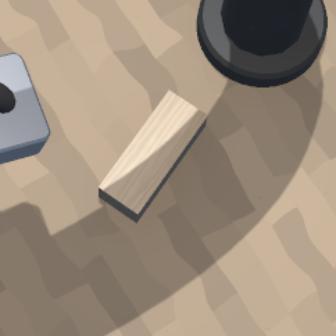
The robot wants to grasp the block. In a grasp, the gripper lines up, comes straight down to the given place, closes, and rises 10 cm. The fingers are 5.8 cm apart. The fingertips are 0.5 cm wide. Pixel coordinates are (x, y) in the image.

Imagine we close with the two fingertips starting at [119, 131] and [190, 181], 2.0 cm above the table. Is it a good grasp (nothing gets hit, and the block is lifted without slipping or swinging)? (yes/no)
yes
